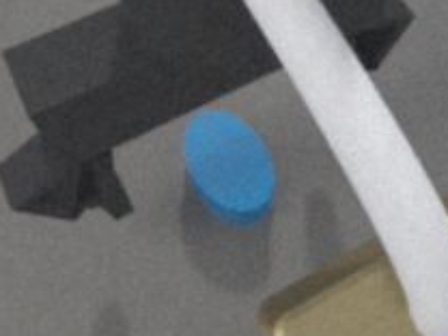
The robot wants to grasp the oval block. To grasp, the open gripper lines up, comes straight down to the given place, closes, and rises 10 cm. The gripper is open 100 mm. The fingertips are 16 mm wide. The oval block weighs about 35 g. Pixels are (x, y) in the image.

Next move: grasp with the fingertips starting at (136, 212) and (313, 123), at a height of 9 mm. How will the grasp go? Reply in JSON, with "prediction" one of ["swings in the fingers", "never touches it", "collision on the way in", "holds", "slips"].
{"prediction": "holds"}
